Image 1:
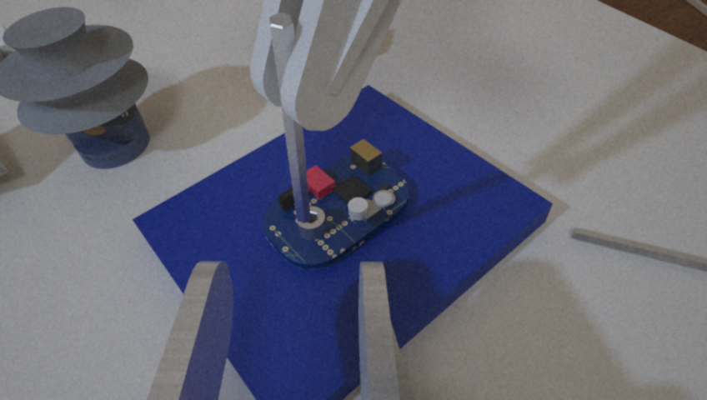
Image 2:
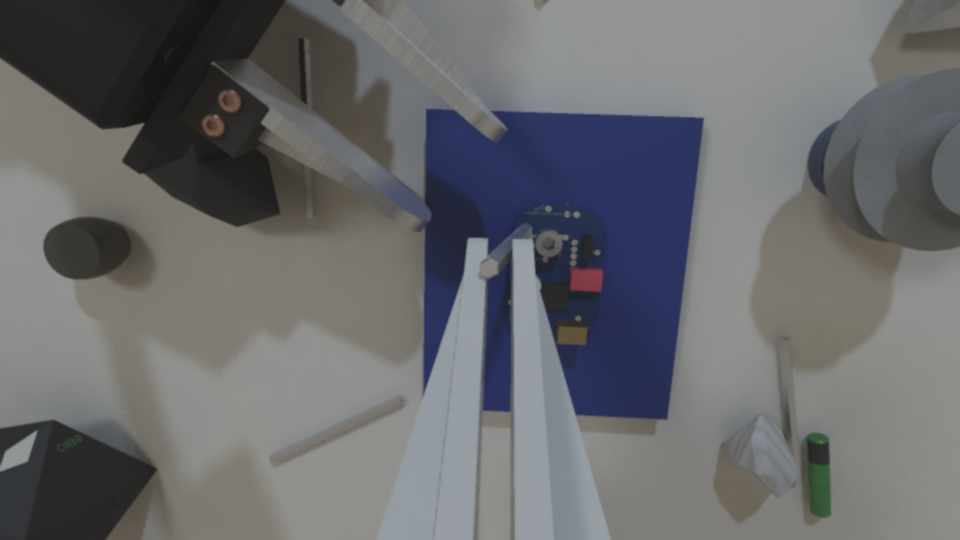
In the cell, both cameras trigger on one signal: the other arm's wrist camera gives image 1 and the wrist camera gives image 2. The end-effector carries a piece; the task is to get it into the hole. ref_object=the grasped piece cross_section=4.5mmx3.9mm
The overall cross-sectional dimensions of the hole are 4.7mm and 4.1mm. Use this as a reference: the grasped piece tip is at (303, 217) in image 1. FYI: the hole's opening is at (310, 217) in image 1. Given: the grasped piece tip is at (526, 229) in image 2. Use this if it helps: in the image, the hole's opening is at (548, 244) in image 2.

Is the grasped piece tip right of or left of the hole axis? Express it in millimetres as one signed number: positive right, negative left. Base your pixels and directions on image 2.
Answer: -8.7

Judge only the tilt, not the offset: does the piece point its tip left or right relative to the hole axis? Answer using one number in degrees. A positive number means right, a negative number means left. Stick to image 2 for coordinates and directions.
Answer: 9

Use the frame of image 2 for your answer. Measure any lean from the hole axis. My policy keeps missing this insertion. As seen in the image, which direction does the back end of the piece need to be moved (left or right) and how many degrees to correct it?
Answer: Right, 9 degrees

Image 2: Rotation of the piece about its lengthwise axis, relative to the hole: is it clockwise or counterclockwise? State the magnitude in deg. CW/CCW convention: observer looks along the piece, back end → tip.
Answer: counterclockwise, 1 degree

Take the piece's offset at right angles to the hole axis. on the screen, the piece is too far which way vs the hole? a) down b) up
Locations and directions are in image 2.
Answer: b

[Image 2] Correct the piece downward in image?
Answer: Yes

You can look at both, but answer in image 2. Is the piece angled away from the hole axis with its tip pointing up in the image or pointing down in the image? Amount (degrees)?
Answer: down, 1 degree
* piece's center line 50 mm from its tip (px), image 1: (288, 86)
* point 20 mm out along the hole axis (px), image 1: (301, 174)
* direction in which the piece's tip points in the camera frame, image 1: [-0.02, 0.53, 0.85]
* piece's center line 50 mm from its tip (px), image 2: (500, 256)
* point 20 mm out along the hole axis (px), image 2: (554, 255)
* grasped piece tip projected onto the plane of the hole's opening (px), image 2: (524, 223)
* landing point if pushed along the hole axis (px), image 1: (310, 245)

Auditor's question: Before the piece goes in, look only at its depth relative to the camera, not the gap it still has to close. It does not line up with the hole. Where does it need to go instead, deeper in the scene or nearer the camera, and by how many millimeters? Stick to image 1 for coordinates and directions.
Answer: Deeper in the scene, 11.1 mm
